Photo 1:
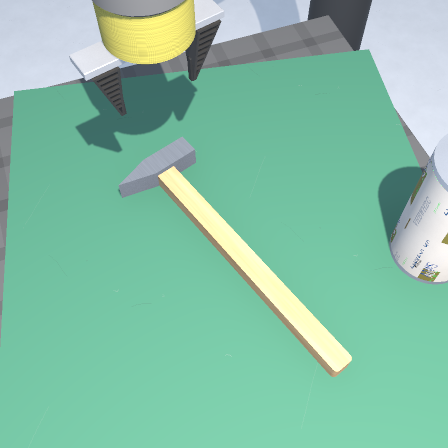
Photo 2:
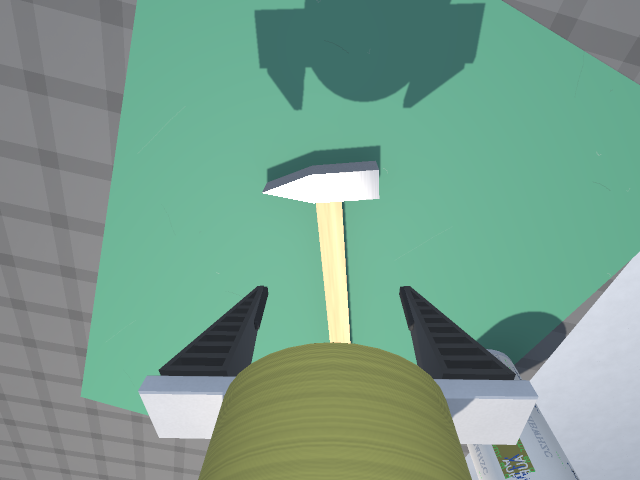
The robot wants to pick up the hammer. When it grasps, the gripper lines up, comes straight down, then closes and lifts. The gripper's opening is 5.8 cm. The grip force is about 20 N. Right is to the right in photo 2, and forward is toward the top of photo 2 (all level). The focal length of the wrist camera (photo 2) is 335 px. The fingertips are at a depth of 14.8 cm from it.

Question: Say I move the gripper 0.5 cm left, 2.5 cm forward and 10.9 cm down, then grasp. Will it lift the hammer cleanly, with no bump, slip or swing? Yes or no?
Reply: No

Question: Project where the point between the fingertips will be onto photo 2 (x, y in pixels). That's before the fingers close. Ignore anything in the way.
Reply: (326, 162)

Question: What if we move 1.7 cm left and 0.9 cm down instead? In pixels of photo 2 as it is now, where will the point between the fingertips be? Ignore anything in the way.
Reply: (296, 277)

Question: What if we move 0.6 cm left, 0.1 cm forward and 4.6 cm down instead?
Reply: (321, 237)
